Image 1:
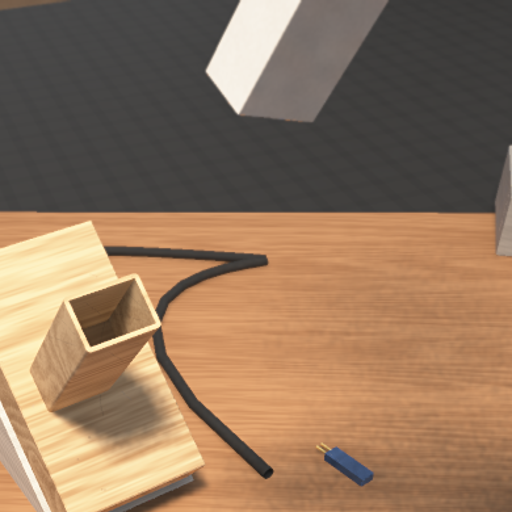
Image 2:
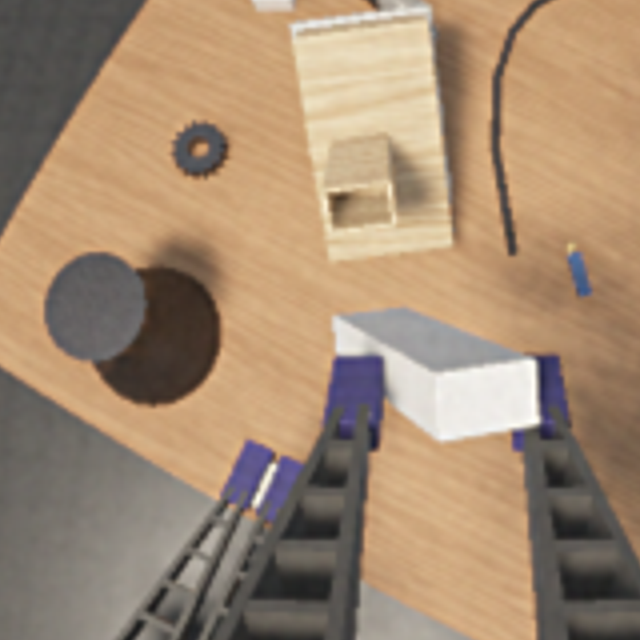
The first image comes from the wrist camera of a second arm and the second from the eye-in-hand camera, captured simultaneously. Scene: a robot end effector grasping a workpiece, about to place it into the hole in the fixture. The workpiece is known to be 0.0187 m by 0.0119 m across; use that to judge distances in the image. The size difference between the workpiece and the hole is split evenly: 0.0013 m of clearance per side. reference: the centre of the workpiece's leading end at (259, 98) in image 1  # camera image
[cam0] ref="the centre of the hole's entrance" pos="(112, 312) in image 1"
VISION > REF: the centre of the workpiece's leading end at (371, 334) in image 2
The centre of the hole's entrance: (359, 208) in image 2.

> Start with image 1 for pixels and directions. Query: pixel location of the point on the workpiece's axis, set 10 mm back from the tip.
(288, 47)
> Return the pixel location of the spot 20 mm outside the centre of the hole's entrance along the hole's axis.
(132, 282)
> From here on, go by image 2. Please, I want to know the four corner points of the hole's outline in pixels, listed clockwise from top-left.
(325, 192), (387, 184), (392, 223), (332, 231)
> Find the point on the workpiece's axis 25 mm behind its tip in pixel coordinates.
(400, 350)
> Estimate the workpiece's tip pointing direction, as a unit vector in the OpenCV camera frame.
[-0.34, -0.13, 0.93]
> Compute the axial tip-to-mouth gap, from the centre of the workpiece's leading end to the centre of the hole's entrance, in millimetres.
92.8
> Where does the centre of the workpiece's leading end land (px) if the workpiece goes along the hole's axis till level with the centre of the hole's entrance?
(372, 202)
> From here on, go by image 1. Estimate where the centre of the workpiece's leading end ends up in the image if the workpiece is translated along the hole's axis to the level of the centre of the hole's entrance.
(125, 302)
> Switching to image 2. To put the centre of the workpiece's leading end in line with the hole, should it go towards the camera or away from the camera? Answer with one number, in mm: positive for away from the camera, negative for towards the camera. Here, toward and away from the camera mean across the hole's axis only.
2.3
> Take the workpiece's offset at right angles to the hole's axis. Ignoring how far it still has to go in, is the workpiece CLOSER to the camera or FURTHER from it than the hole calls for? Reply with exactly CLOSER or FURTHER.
CLOSER
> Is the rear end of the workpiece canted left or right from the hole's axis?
right
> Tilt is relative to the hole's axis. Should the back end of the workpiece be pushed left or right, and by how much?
Left, 14.9°
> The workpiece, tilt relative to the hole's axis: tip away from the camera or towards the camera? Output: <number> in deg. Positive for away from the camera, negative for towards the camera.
20.8
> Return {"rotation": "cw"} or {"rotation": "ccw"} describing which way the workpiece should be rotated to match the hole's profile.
{"rotation": "ccw"}
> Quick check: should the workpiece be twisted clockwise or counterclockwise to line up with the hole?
counterclockwise
